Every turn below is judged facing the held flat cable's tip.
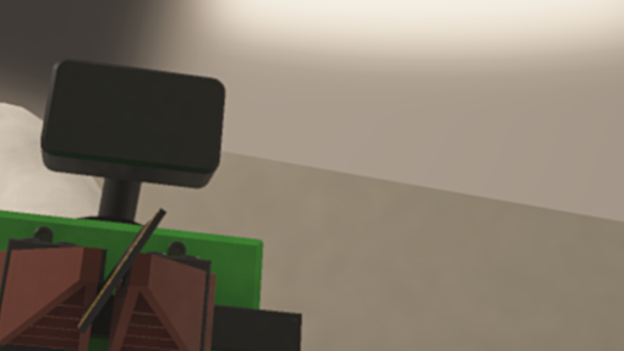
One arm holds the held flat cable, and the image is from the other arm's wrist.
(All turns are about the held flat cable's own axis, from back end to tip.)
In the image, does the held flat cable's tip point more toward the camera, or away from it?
toward
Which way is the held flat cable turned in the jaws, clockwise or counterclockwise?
clockwise
